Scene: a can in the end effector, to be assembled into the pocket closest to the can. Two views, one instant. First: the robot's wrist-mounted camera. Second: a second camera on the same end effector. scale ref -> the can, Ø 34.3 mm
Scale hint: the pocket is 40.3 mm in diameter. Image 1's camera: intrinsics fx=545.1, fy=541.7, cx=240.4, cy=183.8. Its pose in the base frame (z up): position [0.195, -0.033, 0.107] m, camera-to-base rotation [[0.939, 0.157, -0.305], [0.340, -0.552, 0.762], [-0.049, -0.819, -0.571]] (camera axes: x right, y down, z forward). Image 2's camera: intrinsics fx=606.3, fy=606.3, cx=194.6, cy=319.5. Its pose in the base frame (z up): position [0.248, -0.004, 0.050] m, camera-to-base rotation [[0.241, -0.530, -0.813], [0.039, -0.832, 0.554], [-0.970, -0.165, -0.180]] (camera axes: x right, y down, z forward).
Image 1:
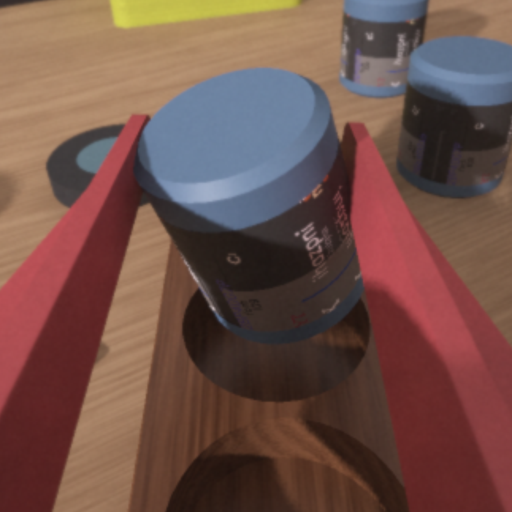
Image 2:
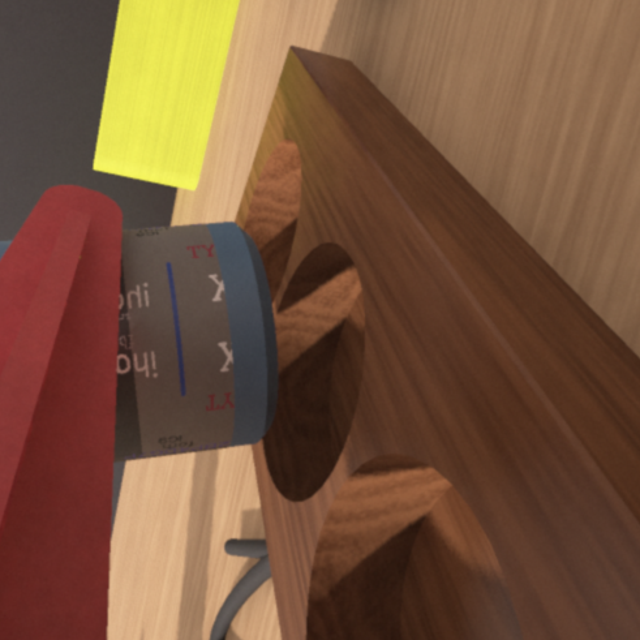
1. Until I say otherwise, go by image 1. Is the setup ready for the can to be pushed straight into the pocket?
Not yet. Tilt the can's back end 14.4° right and 7.0° farther from the camera, pivoting on its leading end. Shift the can 2.9 mm left and 3.7 mm closer to the camera. Then slide it straight in.
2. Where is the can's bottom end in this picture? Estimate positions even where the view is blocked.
(288, 277)
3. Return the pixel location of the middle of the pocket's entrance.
(275, 319)
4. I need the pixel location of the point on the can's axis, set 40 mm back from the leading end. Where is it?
(228, 131)
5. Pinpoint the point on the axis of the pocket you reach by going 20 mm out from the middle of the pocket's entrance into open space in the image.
(273, 250)
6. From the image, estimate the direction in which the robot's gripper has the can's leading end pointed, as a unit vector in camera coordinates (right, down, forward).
[0.30, 0.72, 0.63]
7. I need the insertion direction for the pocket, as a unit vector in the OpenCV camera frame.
[0.05, 0.82, 0.57]
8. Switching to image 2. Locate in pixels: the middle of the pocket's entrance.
(303, 369)
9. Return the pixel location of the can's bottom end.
(252, 331)
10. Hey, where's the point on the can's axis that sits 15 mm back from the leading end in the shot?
(156, 341)
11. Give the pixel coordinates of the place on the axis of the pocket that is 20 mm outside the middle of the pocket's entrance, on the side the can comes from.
(179, 349)
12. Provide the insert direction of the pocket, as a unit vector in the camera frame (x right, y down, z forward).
[0.97, 0.16, 0.18]
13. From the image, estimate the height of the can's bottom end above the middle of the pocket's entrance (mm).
8.9 mm
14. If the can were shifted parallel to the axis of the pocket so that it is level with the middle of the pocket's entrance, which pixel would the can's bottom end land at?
(305, 340)
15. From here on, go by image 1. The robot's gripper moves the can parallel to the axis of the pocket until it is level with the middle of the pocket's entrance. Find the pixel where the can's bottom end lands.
(288, 306)
